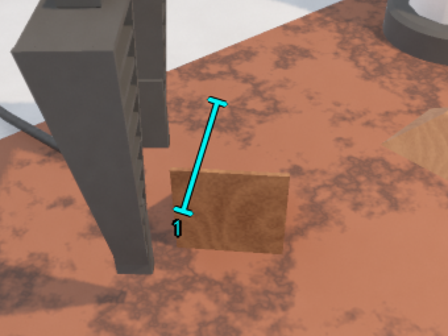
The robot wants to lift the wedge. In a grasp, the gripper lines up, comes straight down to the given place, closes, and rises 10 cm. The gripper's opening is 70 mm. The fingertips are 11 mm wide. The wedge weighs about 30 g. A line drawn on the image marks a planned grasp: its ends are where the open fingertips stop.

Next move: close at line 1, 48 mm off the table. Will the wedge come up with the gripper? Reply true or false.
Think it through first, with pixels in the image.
Open fingertips: [183, 211] and [217, 101]
Way in: clear.
Between the pads: nothing. They close 3 mm short of it.
Answer: false
